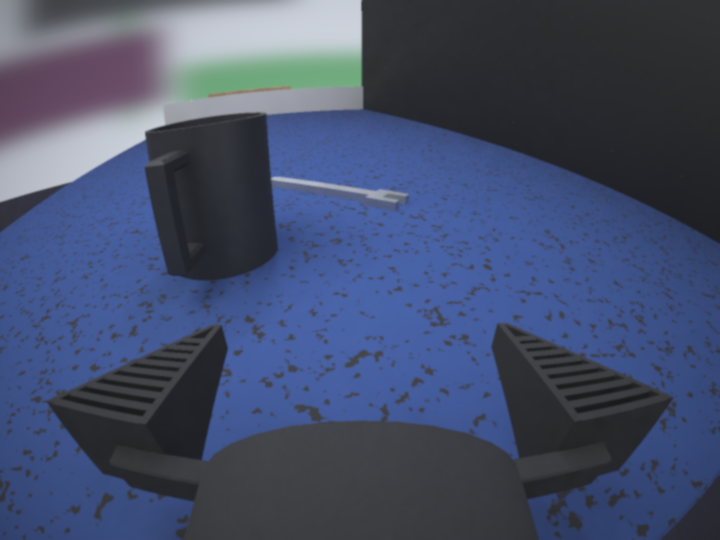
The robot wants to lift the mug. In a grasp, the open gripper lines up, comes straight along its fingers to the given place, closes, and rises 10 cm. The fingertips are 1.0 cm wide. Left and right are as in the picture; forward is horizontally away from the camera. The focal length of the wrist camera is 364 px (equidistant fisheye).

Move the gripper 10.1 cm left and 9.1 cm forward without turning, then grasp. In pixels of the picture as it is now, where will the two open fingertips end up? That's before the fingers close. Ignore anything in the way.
[122, 231] and [248, 225]

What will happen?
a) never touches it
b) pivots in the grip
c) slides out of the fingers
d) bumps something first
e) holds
e

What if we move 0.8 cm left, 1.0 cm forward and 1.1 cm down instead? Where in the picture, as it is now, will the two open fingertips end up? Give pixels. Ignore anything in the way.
[220, 342] and [459, 343]

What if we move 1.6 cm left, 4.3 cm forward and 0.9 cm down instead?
[224, 287] and [421, 287]

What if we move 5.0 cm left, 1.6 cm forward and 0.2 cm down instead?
[125, 308] and [335, 313]
